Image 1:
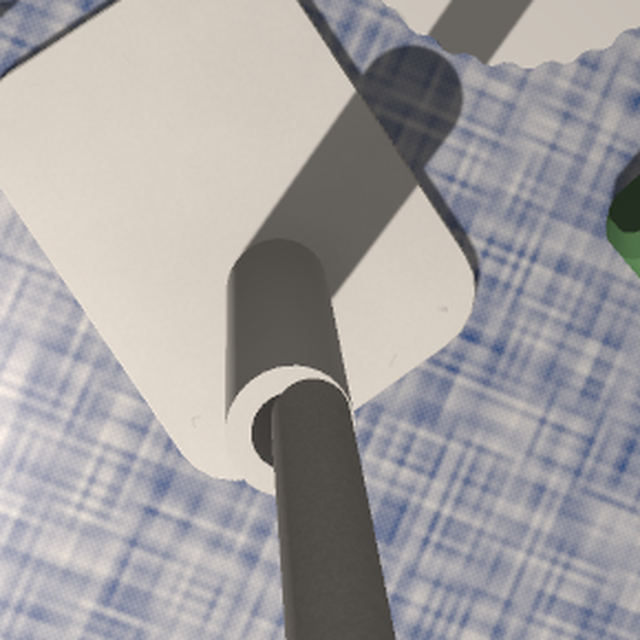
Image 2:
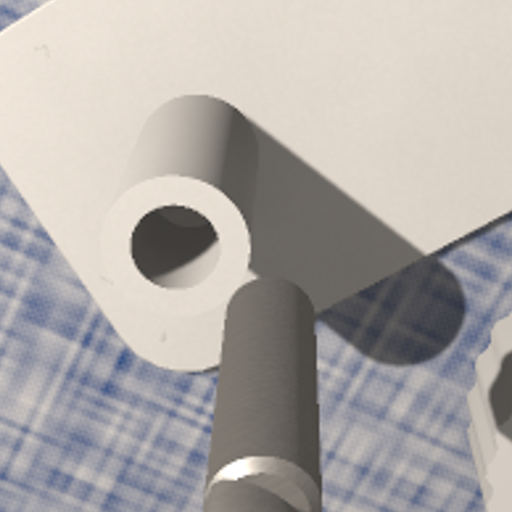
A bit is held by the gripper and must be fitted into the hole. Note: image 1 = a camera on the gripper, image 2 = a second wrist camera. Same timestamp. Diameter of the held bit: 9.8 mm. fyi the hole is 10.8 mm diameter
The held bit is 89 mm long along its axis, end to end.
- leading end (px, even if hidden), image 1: [310, 413]
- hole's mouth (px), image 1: [290, 431]
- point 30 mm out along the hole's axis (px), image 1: [307, 611]
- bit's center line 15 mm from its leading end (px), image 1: [321, 500]
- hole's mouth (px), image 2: [175, 247]
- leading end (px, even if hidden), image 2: [270, 314]
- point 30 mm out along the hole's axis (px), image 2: [148, 355]
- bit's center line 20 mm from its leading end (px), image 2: [267, 399]
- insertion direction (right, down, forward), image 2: [0.03, -0.40, 0.91]
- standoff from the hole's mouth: 15 mm
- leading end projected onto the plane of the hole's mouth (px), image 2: [272, 264]
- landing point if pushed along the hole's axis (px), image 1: [301, 345]
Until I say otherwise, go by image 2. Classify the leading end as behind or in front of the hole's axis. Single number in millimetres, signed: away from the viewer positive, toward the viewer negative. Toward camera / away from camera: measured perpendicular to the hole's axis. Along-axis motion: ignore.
0
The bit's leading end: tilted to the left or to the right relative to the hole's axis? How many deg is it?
0°
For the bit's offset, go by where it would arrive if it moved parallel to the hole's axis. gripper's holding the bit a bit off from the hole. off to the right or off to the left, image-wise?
to the right
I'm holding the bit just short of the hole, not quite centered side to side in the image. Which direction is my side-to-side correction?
Leftward.
